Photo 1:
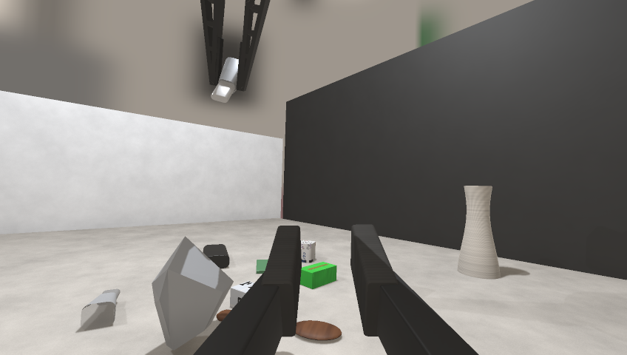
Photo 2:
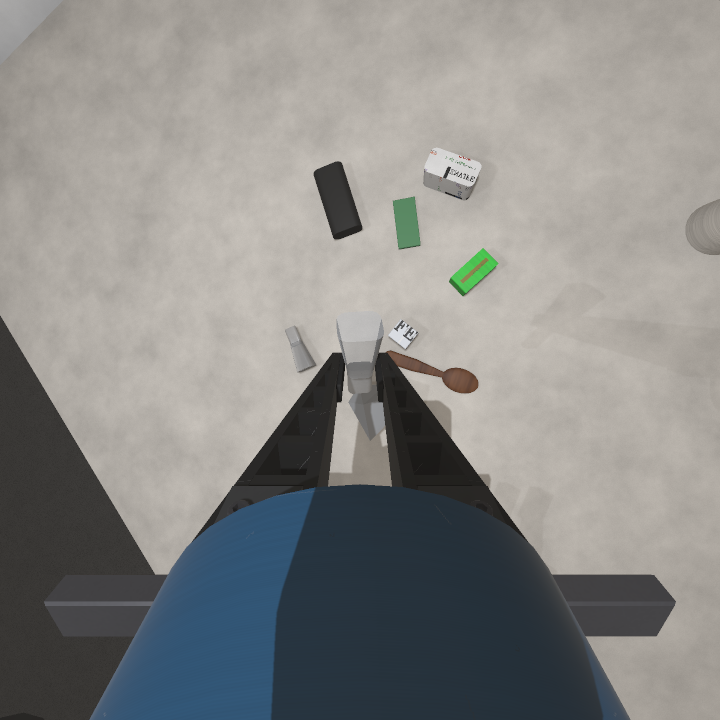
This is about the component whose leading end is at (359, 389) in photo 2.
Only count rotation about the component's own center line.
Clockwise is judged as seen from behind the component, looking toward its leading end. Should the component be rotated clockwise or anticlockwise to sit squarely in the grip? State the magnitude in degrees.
5° clockwise
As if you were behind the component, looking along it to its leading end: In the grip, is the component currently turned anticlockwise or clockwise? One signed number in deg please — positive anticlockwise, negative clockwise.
5
